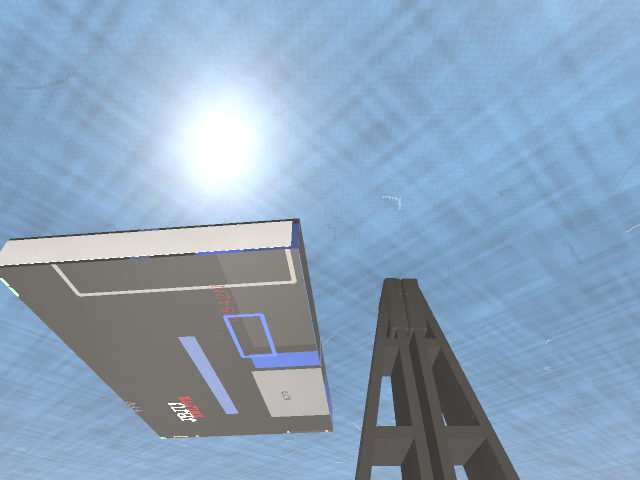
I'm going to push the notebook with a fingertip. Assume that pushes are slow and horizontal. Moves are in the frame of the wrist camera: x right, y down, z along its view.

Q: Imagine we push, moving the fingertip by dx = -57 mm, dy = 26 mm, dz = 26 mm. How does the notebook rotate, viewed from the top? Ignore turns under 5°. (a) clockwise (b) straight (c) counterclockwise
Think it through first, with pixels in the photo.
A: The push goes from (396, 293) to (241, 350).
In the photo, it goes mostly left.
The center of mass is at (211, 359).
The push's line passes through the center of mass.
Pushing left, through the center of mass, slides it with almost no turn.
Answer: b
